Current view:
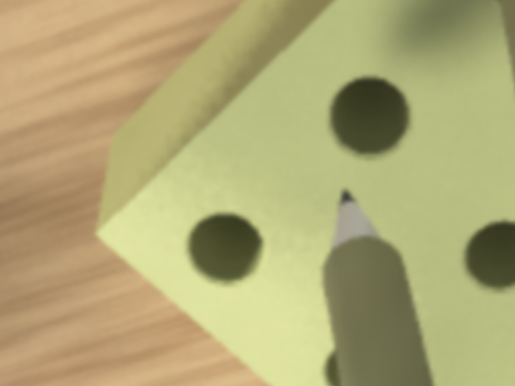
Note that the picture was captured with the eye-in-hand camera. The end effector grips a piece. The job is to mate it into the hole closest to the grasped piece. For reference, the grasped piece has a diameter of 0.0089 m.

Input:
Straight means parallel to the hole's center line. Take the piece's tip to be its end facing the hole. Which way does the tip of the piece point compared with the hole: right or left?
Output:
Left
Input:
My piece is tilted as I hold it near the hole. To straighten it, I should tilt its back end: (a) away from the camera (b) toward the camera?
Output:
b
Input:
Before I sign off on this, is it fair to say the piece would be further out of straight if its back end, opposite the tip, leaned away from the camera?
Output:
Yes
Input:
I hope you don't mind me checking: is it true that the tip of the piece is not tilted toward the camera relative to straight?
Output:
No
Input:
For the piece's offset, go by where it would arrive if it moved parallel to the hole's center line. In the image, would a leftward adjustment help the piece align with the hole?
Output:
No
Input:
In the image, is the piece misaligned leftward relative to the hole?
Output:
Yes
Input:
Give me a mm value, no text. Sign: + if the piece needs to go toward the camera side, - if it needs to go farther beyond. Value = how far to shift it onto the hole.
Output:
-1.3
